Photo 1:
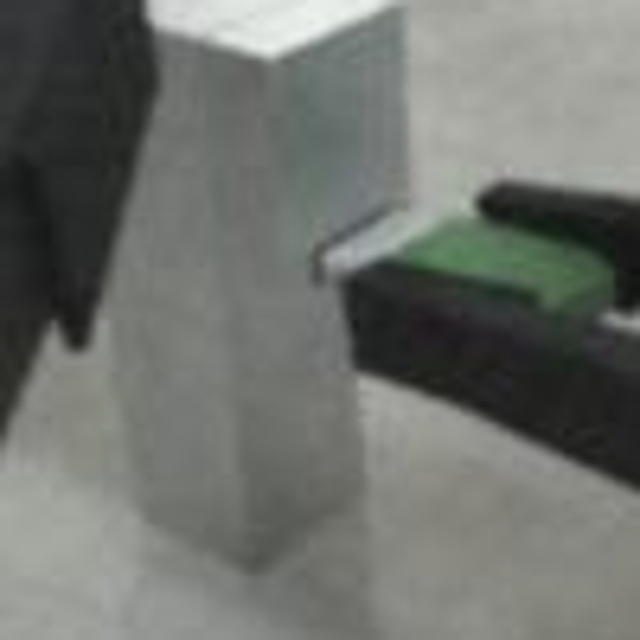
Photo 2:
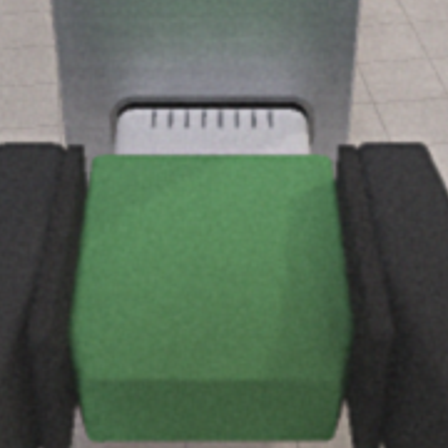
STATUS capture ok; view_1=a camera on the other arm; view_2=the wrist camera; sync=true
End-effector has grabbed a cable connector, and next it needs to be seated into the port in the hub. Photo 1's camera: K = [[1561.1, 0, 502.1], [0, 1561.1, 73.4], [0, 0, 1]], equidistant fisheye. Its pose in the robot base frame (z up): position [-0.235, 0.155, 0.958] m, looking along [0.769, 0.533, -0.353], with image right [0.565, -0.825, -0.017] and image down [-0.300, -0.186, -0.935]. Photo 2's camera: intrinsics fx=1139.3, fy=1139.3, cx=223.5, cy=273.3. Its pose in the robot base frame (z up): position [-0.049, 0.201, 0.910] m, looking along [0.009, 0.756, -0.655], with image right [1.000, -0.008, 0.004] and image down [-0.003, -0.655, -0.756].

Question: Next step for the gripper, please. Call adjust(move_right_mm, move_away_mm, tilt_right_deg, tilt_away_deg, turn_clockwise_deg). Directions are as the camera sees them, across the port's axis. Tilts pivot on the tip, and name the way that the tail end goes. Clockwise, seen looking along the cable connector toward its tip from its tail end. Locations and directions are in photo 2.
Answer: adjust(0.1, 0.0, 0, 0, 0)
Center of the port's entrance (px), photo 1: (356,246)
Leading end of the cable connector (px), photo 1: (362,248)
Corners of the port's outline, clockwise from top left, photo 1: (313,252), (395,204), (397,240), (316,290)
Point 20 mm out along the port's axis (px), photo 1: (448,275)
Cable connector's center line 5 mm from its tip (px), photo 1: (384,255)
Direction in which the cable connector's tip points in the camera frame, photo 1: [-0.82, -0.19, 0.54]
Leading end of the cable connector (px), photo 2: (212,133)
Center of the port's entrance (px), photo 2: (212,127)
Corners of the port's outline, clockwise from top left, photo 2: (115,101), (309,101), (306,152), (119,152)
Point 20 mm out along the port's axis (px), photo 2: (212,231)
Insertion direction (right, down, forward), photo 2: [-0.01, -0.66, 0.76]
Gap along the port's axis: 1.2 mm
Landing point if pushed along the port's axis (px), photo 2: (212,127)
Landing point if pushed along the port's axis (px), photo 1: (356,246)
